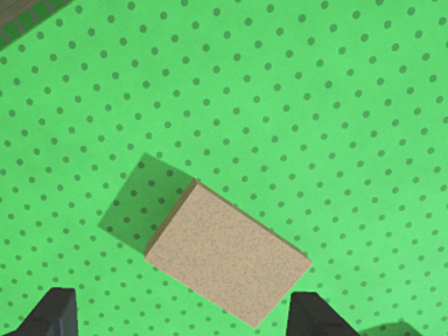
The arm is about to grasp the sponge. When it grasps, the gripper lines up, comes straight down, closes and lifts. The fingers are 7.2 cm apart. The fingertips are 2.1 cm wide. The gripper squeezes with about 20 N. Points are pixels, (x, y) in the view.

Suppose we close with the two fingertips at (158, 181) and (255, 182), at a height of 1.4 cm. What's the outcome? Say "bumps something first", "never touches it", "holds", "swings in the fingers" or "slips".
slips
